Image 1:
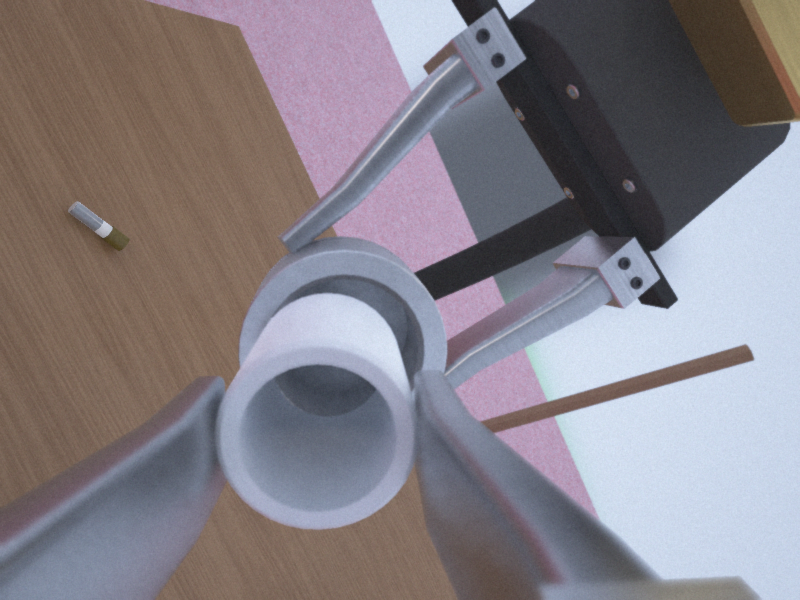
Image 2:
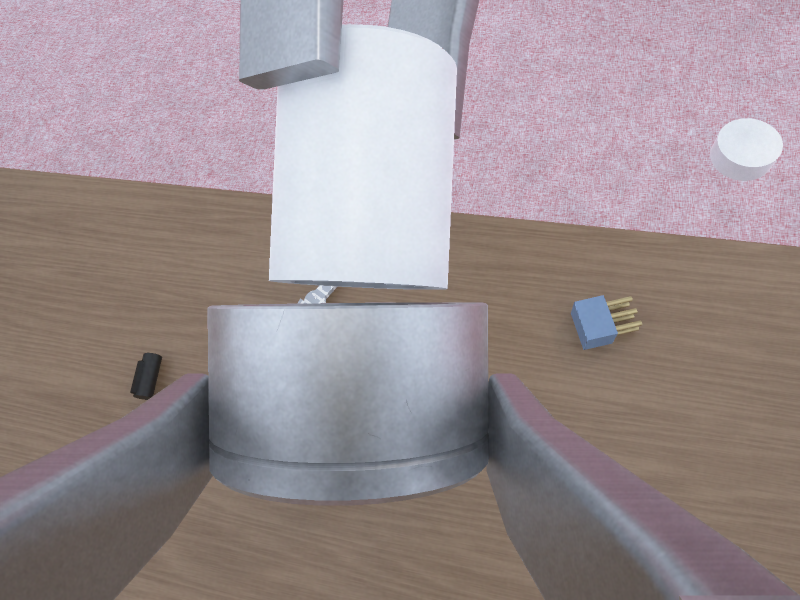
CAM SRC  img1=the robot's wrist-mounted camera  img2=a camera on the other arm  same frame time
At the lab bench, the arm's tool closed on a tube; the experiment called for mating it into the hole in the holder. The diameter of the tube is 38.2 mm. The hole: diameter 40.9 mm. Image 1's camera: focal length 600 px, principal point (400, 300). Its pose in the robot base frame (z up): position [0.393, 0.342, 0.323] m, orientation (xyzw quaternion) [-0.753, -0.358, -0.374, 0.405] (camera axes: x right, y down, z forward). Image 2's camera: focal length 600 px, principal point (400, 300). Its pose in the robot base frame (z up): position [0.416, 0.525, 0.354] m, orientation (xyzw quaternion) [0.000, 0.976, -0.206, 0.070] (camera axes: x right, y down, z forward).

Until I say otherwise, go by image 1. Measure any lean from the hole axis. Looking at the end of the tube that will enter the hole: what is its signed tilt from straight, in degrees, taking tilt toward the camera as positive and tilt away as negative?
-2°
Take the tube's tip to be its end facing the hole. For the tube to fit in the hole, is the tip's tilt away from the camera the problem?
Yes
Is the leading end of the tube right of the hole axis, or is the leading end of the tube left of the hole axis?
left
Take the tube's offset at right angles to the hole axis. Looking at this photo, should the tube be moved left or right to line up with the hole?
It should be moved right.
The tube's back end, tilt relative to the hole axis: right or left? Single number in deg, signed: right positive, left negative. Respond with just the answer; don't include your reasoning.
-2
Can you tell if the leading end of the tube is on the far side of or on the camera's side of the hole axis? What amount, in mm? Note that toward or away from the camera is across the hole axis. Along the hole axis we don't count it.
1 mm to the far side
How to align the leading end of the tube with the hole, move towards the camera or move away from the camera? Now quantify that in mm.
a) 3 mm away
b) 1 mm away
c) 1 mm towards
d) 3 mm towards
c
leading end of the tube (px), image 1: (328, 364)
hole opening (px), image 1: (344, 354)
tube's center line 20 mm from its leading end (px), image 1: (324, 389)
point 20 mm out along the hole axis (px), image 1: (347, 379)
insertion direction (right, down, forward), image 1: [-0.12, -0.22, 0.97]
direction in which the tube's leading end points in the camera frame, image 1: [-0.08, -0.19, 0.98]
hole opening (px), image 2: (350, 304)
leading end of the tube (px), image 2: (359, 285)
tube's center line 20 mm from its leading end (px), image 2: (363, 193)
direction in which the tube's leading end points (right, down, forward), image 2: [-0.04, 1.00, -0.01]
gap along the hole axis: 4 mm
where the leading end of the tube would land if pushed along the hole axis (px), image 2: (359, 303)
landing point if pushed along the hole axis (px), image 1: (328, 359)
